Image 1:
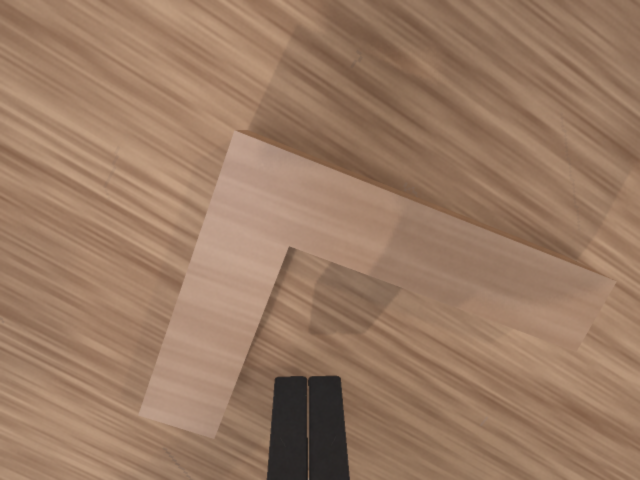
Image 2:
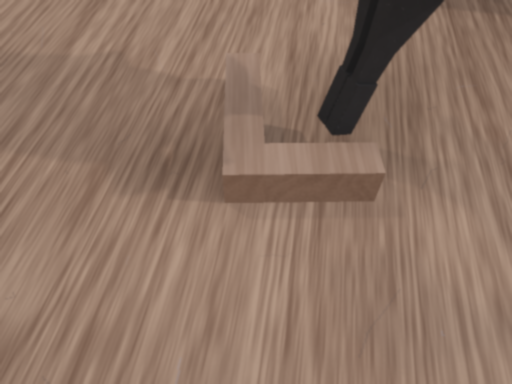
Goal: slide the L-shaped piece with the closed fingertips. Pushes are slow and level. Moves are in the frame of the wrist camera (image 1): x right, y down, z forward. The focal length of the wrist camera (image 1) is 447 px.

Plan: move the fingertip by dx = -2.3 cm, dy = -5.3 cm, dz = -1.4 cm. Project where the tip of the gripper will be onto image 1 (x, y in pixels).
(207, 188)

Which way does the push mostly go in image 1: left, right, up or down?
up

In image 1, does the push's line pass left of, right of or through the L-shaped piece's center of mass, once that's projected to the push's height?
Left of it

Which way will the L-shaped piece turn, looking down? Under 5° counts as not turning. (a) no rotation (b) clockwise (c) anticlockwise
b

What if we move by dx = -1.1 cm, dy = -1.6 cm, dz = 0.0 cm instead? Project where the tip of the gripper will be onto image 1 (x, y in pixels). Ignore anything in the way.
(267, 331)

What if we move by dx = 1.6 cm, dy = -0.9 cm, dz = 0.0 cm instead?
(367, 359)

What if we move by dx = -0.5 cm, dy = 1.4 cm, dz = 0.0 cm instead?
(288, 446)

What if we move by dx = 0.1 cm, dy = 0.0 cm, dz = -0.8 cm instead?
(312, 403)

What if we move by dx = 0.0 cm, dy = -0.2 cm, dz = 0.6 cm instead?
(308, 378)
